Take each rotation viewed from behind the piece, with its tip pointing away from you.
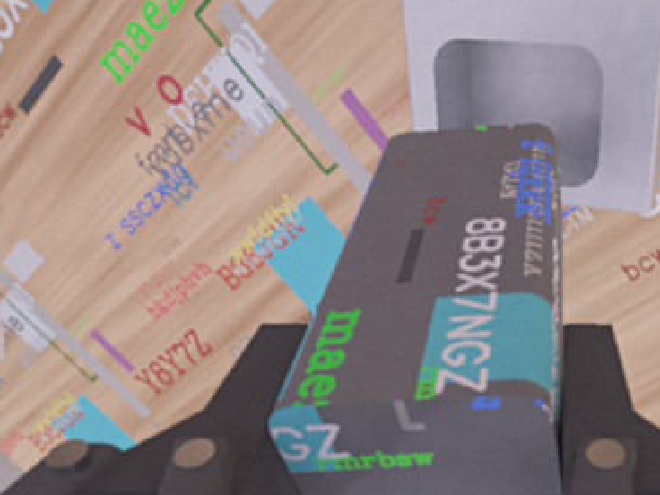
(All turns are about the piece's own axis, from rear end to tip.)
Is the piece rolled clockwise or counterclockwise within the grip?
Counterclockwise

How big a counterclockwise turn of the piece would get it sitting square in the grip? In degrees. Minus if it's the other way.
-4
